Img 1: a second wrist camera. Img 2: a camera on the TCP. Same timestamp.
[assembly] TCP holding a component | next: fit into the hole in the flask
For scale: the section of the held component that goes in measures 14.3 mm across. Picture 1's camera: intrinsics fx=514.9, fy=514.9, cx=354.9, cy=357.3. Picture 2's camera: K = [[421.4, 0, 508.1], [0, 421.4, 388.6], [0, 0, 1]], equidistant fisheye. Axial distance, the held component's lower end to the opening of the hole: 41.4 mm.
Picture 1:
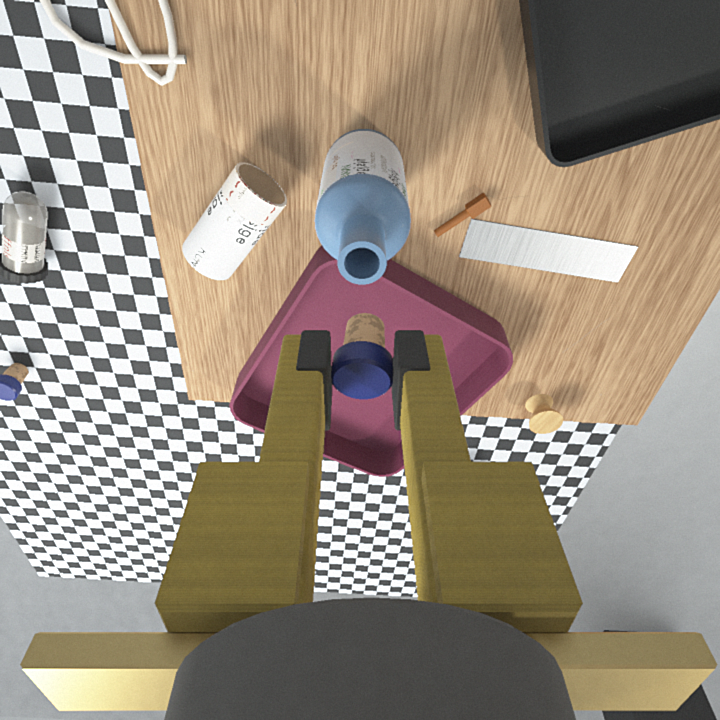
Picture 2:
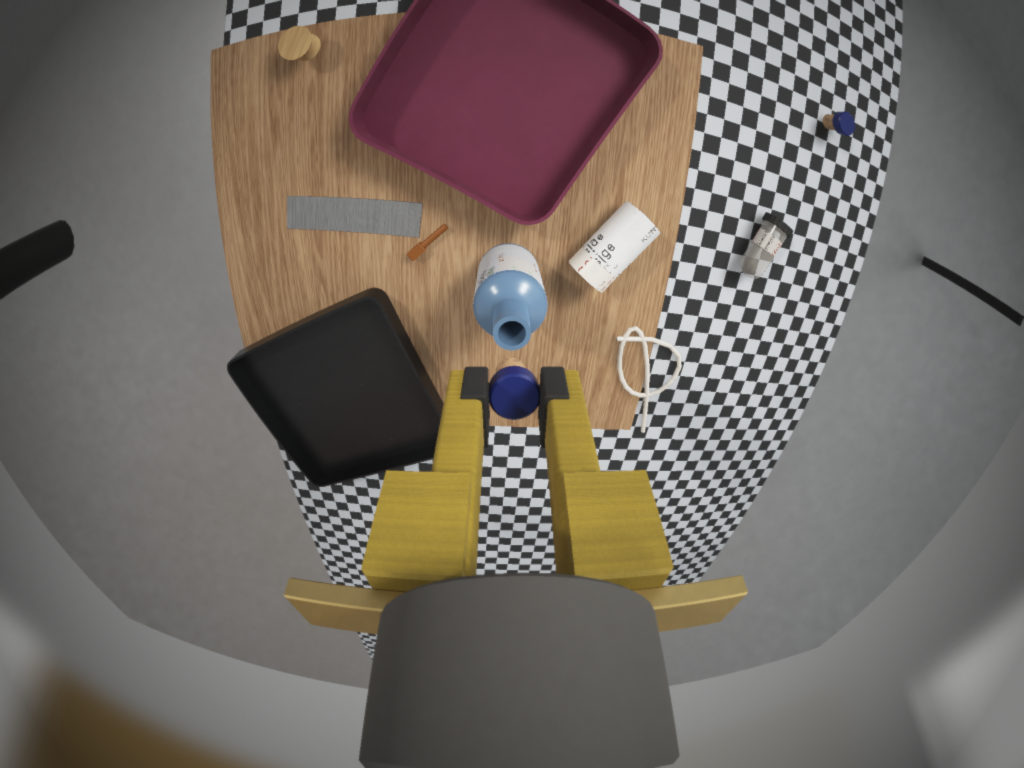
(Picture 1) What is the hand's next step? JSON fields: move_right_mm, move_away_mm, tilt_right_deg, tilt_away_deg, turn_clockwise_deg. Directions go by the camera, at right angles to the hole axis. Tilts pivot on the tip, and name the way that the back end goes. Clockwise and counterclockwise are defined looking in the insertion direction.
{"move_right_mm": -1.6, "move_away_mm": -1.7, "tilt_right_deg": 3, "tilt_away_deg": -7, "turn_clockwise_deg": 0}
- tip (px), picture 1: (365, 327)
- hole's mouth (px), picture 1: (361, 263)
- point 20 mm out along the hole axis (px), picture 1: (361, 289)
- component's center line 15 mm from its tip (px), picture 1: (363, 358)
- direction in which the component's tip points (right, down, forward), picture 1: [0.06, -0.73, 0.68]
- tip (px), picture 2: (510, 372)
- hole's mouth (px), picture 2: (511, 333)
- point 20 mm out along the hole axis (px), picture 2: (513, 351)
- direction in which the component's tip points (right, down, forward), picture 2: [-0.06, -0.44, 0.90]
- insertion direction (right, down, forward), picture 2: [-0.02, -0.55, 0.83]
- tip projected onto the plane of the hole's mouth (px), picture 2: (508, 330)
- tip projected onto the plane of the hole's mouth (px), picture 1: (365, 267)
